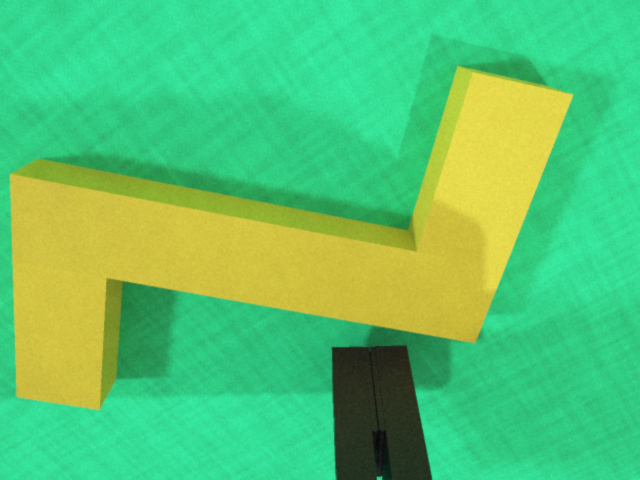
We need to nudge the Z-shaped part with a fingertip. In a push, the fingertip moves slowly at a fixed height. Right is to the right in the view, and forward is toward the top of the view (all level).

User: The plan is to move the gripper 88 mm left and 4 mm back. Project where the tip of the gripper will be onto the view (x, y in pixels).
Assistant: (4, 386)

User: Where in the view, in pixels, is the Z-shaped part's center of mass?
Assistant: (262, 253)

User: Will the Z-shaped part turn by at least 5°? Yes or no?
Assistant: Yes

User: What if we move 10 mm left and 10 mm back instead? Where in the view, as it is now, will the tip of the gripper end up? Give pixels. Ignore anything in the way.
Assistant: (324, 402)

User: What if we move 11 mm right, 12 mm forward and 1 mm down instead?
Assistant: (419, 325)

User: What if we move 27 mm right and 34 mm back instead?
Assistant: (463, 473)
